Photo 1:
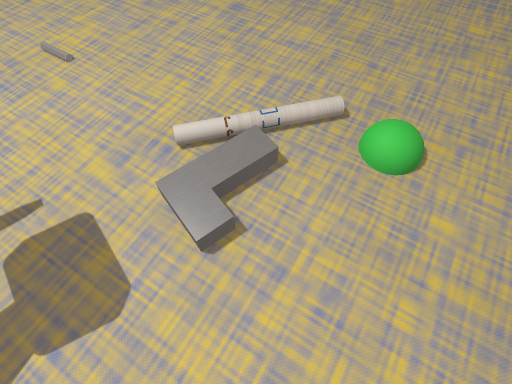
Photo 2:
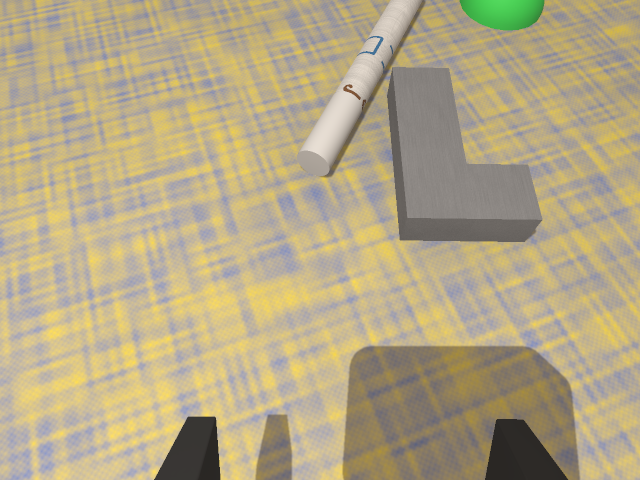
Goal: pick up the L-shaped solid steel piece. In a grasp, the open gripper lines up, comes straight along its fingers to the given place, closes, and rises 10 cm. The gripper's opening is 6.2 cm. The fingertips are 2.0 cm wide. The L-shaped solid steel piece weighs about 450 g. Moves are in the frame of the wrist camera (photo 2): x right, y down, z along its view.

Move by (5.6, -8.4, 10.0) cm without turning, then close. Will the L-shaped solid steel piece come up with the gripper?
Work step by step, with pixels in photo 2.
Open fingertips: (394, 158) and (535, 160)
Their height above the table: 1.5 cm
Way in: clear.
The fingers overlap it by 1.7 cm from their tips.
Width at the pads: 5.4 cm
Once gripped, the pads press on it head-on.
Weight: about 450 g
Center of mass: (441, 161)
The pads can hold that.
Answer: Yes.
